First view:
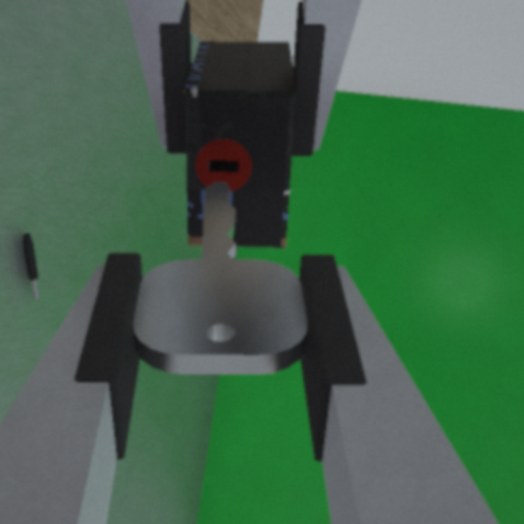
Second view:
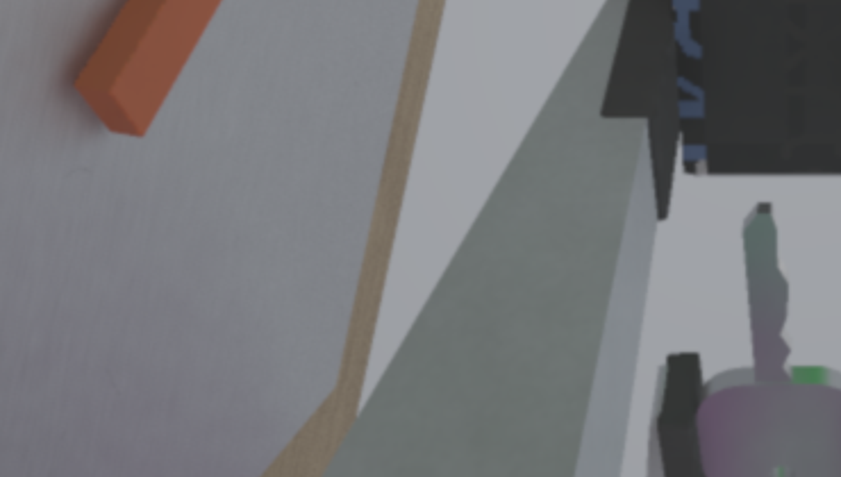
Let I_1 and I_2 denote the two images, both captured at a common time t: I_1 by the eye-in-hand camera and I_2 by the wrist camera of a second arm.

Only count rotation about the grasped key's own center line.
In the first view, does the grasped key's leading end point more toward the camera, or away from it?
away
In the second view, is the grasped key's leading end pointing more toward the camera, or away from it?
toward
